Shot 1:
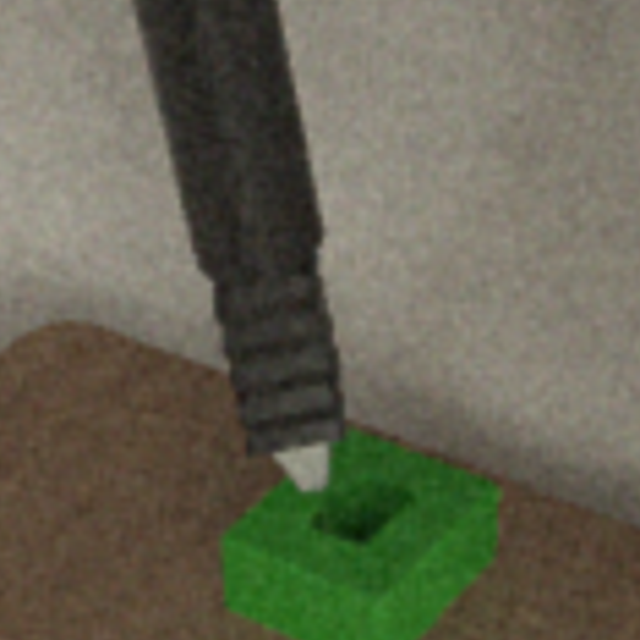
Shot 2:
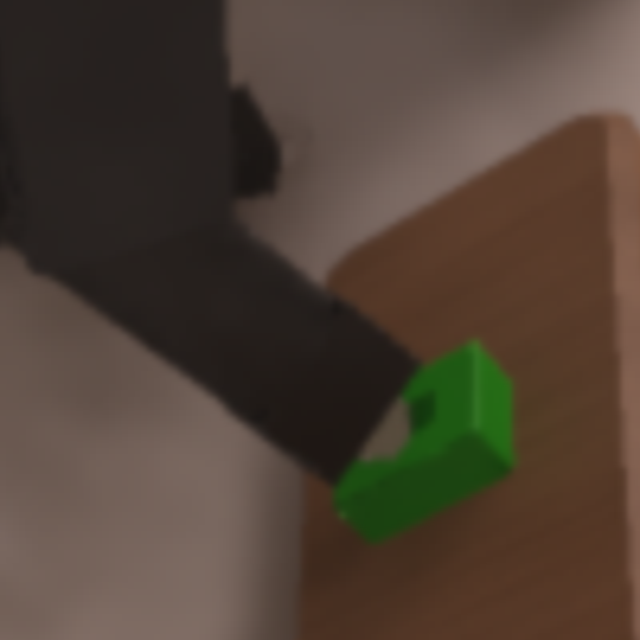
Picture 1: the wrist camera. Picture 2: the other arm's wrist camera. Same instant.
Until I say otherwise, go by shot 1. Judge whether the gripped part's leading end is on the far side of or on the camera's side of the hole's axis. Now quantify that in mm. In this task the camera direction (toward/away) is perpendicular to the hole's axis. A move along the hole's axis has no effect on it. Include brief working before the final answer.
Shot 1: tip at (312, 479), hole at (361, 508)
Shot 2: tip at (397, 442), hole at (403, 422)
Let g be the gap along the axis, d the offset away from shot 1's camera, and s the offset to the right in shot 1
s ≈ -3.2 mm
In shot 1 it looks 1.9 mm out along the axis: 0.79 g + 0.61 d + 0.01 s = 1.9
In shot 2 it looks -1.5 mm across the axis (right is positive): -0.99 d - 0.14 s = -1.5
Solving: g = 0.9 mm, d = 2.0 mm
So: 2.0 mm to the far side
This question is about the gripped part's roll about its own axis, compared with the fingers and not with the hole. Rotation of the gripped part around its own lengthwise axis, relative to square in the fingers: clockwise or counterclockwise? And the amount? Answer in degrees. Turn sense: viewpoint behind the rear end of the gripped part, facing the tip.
2° clockwise
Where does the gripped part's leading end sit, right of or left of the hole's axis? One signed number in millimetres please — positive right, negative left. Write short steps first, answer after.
Tip at (312, 479), hole at (361, 508)
Gap along the axis ≈ 0.9 mm
Pushed straight in, it lands at (312, 491)
Its miss has a component of 48.4 px left
Scale that way ≈ 15.35 px/mm
Offset = 48.4 / 15.35 = 3.2 mm
So: -3.2
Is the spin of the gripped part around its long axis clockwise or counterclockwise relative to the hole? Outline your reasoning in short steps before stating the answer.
Across its tip, its midline runs from (300, 482) to (324, 477)
Matched to the hole, that would run from (302, 478) to (322, 481)
So it's rolled about 37° counterclockwise
So: counterclockwise
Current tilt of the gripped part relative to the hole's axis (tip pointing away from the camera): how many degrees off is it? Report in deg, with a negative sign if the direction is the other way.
-9
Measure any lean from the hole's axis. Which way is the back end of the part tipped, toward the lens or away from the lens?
Away from the lens
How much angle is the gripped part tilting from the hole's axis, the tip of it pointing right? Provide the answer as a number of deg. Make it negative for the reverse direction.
10
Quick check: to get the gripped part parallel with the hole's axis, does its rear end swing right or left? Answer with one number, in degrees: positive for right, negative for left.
10
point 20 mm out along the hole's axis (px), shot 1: (361, 233)
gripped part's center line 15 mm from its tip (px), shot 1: (264, 265)
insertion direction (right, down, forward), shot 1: [0.05, 0.72, 0.69]
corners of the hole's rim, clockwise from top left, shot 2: (371, 422), (435, 387), (435, 421), (370, 456)
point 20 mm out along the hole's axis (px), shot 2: (265, 270)
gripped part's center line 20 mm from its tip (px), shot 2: (255, 332)
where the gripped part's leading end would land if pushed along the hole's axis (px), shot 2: (403, 449)
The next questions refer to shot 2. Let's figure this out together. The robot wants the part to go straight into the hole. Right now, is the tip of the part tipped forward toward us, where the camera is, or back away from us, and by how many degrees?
Back away from us, 12 degrees.
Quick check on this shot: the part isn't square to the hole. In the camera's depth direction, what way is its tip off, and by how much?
Away from the camera, 12°
